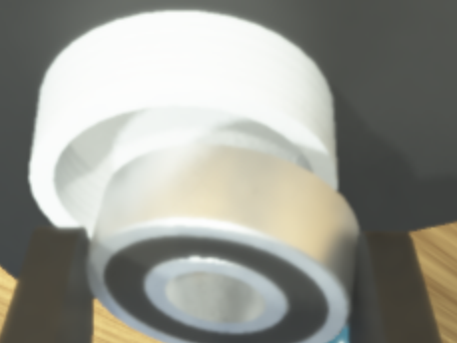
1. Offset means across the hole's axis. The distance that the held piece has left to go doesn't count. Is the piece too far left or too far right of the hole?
right
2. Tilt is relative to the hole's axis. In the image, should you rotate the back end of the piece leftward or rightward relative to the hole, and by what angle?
Rightward, 9°
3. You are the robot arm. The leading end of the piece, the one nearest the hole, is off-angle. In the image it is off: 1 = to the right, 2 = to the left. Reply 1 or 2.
1
